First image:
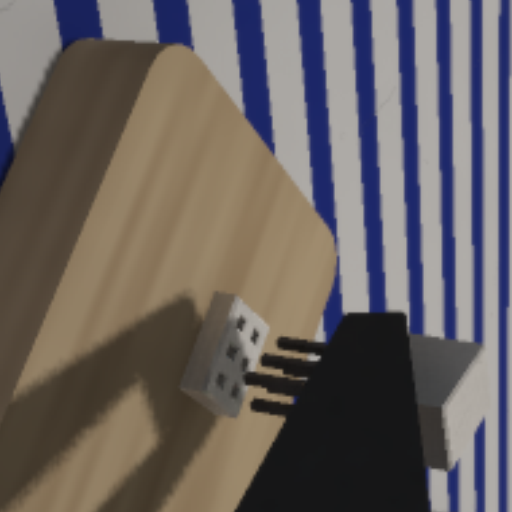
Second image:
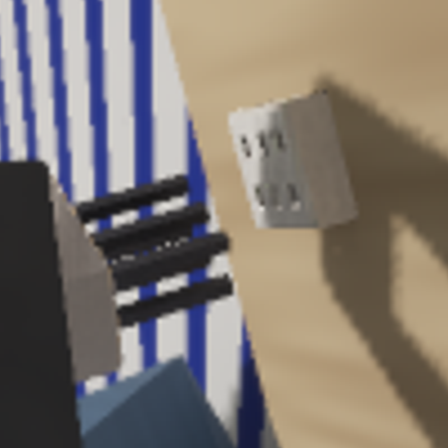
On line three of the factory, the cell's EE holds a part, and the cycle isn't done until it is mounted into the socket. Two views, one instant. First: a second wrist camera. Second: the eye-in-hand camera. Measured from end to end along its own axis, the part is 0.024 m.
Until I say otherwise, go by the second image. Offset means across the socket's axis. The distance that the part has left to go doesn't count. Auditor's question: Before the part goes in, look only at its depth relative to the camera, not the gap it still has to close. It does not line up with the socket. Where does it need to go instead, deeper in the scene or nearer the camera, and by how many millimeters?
Deeper in the scene, 2 mm
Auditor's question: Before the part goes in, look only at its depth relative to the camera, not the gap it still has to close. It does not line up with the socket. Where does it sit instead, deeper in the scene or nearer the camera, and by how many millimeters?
Nearer the camera, 2 mm
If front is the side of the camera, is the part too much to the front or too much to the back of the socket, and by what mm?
Too much to the front, 2 mm.
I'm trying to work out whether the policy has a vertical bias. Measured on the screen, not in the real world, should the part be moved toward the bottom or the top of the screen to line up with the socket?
Top
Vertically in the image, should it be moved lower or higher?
Higher
